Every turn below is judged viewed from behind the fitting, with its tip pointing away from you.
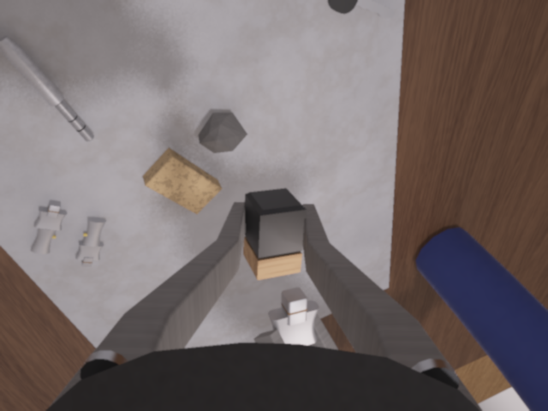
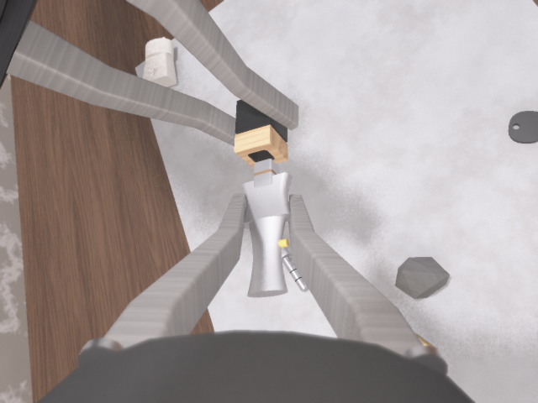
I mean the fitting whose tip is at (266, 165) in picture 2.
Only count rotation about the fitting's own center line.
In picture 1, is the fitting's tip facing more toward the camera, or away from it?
Toward
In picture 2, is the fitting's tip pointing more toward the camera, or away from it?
Away
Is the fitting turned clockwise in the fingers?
No
